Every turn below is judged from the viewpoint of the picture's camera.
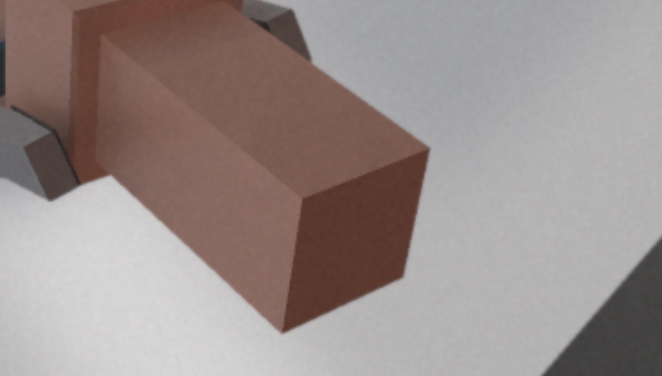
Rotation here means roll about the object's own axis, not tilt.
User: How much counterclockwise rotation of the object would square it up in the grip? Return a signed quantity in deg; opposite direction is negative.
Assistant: 17
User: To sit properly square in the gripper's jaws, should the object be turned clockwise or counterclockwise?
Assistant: counterclockwise
